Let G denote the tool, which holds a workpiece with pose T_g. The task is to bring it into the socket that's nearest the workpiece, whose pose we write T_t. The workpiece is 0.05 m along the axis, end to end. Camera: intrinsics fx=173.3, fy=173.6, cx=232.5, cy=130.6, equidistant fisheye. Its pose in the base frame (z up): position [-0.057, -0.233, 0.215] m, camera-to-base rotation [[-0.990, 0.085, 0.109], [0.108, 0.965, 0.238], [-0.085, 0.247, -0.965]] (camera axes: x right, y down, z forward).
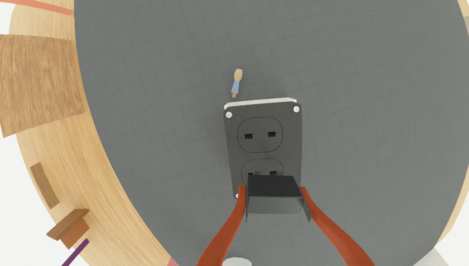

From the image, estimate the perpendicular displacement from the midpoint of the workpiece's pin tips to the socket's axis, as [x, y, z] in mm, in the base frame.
[4.9, 5.6, 0.0]
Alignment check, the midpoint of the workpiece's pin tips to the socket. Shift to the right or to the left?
left
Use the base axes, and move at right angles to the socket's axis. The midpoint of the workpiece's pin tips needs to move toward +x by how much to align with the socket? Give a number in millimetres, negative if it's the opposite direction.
5
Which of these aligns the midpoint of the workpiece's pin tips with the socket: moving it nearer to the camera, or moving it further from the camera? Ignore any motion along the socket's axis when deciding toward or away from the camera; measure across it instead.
further
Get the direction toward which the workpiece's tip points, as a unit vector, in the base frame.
[0.01, 0.00, -1.00]
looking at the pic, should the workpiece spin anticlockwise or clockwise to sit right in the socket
anticlockwise
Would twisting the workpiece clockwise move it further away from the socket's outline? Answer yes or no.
Yes
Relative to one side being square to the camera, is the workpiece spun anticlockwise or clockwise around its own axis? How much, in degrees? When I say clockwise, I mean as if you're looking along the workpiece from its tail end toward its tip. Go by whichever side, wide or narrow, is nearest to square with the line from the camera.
19° clockwise
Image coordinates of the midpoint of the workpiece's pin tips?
[268, 173]
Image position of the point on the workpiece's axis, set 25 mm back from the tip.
[271, 187]
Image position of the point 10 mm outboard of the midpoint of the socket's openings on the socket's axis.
[263, 178]
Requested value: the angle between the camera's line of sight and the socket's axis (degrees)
29
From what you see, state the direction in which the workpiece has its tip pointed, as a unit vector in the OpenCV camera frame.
[0.07, -0.25, 0.97]
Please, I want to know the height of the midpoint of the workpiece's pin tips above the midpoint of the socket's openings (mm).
9
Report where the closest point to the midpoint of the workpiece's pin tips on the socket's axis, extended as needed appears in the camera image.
[263, 178]
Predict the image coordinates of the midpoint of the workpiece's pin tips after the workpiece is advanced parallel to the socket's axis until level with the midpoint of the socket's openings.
[267, 168]
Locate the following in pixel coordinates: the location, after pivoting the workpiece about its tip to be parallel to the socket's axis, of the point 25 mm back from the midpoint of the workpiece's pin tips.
[271, 187]
